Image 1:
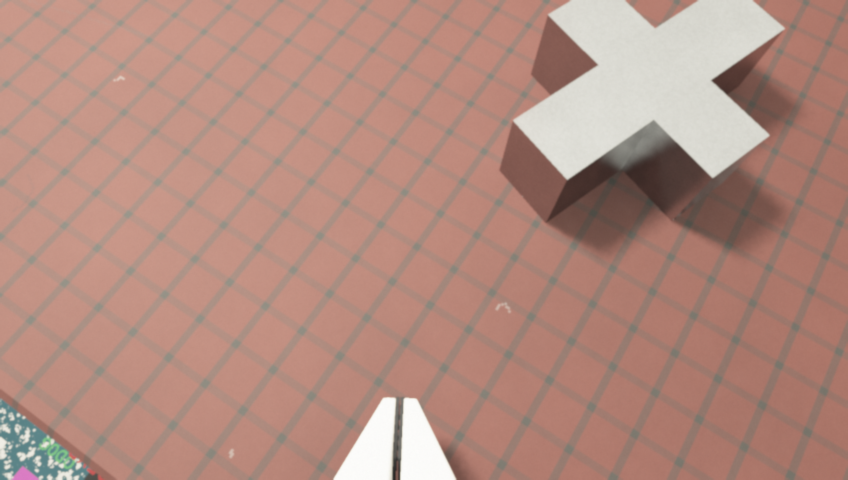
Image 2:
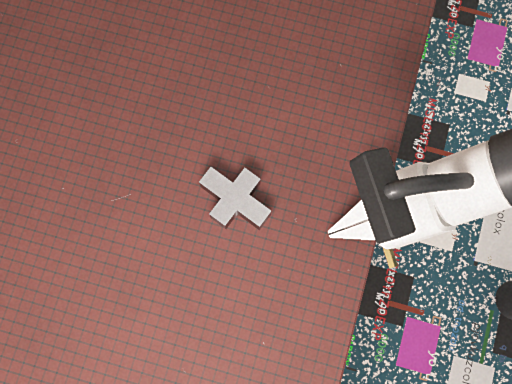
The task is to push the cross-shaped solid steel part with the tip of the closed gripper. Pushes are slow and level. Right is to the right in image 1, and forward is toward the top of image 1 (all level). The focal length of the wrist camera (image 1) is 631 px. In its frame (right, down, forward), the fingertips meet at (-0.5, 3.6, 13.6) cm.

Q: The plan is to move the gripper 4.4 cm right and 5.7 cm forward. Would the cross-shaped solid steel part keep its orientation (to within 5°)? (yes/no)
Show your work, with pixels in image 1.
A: The push goes from (400, 407) to (577, 176).
In image 1, it goes mostly up.
The center of mass is at (637, 101).
The push's line passes through the center of mass.
Pushing up, through the center of mass, slides it with almost no turn.
Answer: yes

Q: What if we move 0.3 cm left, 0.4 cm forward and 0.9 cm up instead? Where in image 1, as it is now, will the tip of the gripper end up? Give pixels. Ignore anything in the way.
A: (383, 378)
